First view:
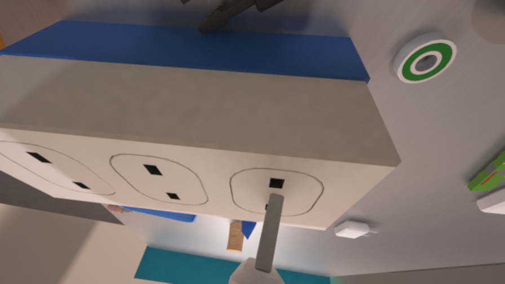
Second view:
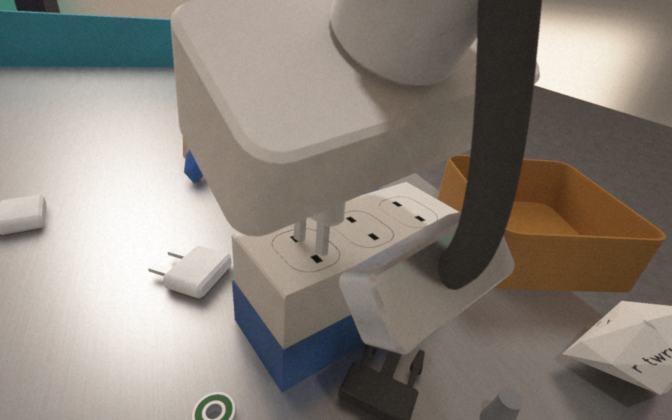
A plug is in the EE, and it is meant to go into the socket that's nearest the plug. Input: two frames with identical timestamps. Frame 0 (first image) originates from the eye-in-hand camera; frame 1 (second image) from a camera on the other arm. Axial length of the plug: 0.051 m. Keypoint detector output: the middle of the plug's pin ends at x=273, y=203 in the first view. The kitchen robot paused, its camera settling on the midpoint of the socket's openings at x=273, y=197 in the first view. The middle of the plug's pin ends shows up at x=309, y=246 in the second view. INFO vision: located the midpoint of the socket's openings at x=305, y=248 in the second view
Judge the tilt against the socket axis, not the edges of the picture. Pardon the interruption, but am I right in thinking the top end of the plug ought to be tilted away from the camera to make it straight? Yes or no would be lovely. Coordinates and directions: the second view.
No

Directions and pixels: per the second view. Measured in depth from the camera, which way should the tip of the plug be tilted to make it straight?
Away from the camera

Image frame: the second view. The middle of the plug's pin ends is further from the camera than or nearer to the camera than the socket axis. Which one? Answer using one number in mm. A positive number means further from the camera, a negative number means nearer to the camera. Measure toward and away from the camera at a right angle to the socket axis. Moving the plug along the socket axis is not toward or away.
-3.2

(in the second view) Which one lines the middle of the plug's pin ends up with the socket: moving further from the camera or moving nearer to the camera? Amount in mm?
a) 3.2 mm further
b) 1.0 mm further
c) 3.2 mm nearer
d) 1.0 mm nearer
a
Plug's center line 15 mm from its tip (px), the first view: x=264, y=251
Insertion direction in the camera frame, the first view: [0.11, -0.77, 0.62]
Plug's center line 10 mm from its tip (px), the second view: x=310, y=229
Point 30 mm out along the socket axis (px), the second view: x=308, y=203
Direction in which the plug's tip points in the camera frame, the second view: [-0.08, 0.95, 0.29]
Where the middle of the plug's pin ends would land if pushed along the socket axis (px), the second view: x=309, y=252
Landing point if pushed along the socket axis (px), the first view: x=274, y=192
